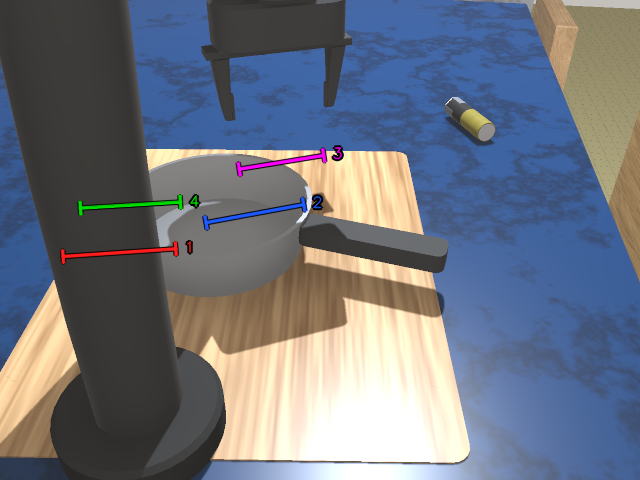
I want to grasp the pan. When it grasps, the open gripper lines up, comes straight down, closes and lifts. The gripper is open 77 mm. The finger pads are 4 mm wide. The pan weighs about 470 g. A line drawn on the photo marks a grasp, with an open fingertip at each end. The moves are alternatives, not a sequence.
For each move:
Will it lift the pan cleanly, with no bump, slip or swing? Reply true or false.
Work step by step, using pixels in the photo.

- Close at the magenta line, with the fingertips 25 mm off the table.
Open fingertips: [239, 169] and [323, 155]
Way in: a finger hits the pan at [235, 154].
Answer: false

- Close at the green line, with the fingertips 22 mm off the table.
Open fingertips: [80, 208] and [180, 202]
Way in: clear.
The fingers overlap it by 19 mm from their tips.
Width at the pads: 9 mm
Once gripped, the pads press on it about 25° from head-on.
Weight: about 470 g
Center of mass: [226, 230], 76 mm horizontally from the middle of where it's gripped
That's more twist than the pads can resist.
Answer: false
